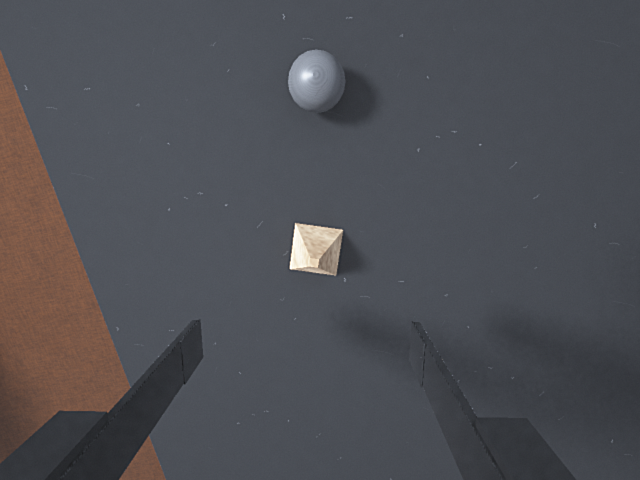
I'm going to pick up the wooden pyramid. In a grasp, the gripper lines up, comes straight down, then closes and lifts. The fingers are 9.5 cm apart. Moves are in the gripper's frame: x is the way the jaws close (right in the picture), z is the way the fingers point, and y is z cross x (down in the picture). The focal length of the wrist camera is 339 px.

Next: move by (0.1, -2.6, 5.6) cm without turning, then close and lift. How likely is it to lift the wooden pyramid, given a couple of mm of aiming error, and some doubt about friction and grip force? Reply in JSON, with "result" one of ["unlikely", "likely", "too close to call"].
{"result": "likely"}

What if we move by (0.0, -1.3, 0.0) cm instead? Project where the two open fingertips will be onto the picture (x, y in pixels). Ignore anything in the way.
(200, 312) and (411, 314)

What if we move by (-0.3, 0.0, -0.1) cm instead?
(195, 339) and (405, 341)

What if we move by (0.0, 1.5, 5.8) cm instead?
(236, 316) and (387, 317)
